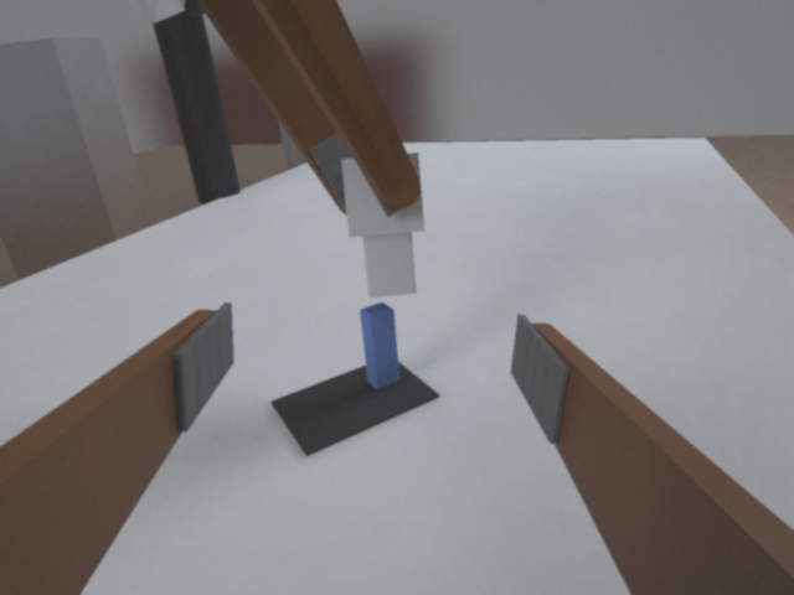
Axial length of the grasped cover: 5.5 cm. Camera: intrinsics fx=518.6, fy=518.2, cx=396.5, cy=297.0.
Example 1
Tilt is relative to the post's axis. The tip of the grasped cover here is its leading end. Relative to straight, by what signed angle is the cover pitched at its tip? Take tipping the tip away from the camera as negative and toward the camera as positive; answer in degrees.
+18°

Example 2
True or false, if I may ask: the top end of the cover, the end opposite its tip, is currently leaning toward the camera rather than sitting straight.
False

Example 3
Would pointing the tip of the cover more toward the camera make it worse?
Yes

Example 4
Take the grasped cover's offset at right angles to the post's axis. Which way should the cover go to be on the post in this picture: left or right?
left

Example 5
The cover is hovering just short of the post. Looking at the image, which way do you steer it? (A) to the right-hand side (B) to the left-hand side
B

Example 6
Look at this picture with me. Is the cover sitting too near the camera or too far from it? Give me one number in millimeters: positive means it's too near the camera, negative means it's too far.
-3.6 mm
